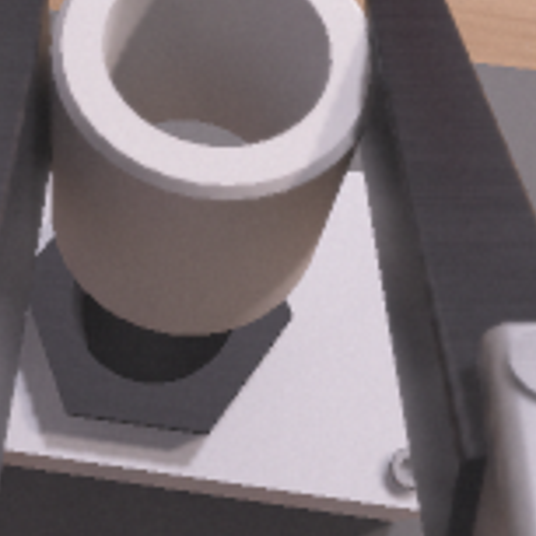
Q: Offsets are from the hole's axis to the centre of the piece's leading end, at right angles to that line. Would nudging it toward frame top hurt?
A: No
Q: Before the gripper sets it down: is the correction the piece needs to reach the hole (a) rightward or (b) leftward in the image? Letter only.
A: b
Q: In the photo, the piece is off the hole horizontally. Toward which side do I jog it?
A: The left side
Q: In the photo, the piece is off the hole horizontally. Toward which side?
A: The right side
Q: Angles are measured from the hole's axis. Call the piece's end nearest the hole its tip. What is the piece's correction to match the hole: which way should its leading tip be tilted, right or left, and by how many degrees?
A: Right, 5.9 degrees
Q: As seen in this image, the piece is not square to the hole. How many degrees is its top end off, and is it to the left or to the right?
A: 5.9 degrees, to the right
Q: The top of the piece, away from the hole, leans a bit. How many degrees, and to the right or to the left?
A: 5.9° to the right
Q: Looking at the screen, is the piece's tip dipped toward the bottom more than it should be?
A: Yes
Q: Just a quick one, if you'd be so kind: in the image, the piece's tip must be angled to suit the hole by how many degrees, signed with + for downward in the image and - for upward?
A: -12.4°
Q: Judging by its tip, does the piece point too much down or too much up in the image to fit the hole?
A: down
